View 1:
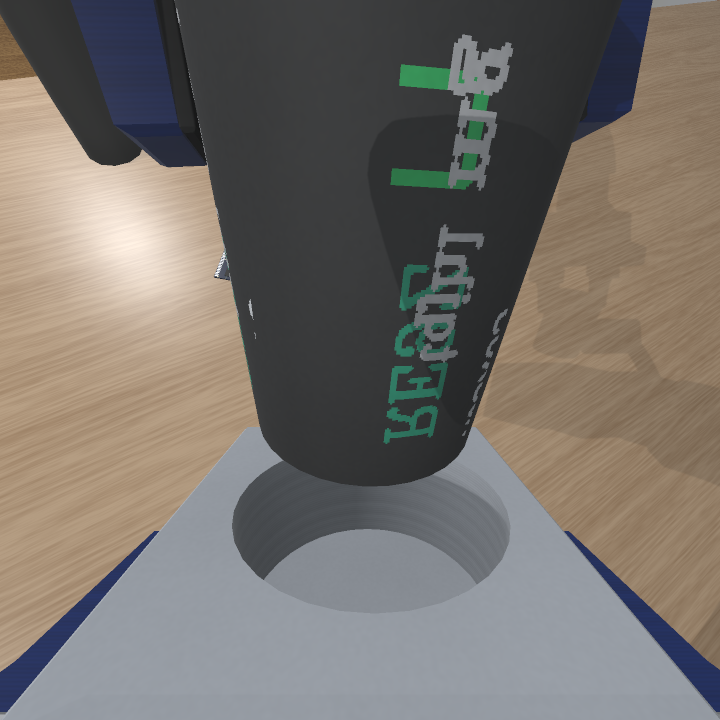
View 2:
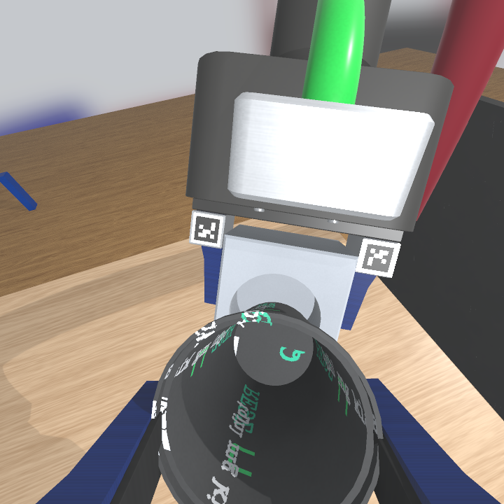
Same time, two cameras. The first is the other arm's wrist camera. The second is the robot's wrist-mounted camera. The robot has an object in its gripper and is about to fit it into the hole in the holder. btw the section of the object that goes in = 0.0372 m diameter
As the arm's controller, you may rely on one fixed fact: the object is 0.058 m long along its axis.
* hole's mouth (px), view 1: (369, 497)
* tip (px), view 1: (364, 408)
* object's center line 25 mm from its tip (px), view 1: (374, 271)
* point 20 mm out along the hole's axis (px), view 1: (370, 387)
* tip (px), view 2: (272, 343)
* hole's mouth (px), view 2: (273, 317)
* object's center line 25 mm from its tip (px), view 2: (269, 366)
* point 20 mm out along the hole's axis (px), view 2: (272, 340)
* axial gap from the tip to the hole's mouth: 14.6 mm
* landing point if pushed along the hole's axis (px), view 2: (273, 327)
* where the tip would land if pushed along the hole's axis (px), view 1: (364, 481)

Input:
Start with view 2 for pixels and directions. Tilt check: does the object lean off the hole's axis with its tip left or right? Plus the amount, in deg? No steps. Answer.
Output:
1.5° right

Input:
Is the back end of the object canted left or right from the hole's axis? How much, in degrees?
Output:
1.5° left

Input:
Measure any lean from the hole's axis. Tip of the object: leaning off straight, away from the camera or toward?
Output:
Away

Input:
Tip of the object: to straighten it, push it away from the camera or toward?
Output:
Toward

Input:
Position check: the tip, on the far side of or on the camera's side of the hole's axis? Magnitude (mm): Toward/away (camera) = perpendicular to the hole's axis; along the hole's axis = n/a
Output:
5.2 mm to the far side

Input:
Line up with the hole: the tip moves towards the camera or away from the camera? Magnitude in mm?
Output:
5.2 mm towards

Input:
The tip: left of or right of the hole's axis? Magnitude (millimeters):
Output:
0.4 mm right
